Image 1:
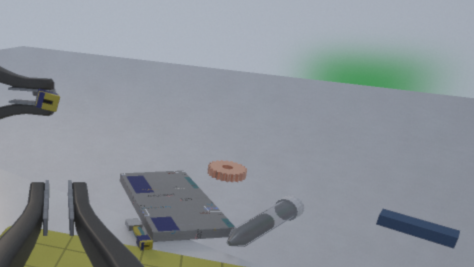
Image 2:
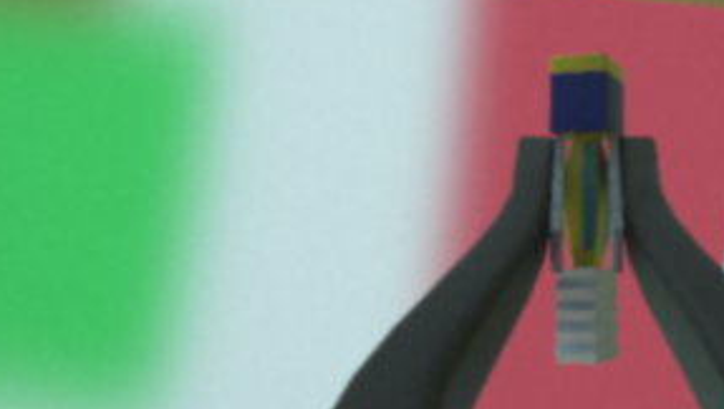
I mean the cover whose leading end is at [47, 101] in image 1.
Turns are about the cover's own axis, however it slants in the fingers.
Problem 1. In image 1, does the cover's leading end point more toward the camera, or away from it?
toward
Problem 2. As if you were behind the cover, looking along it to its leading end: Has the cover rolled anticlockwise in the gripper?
yes
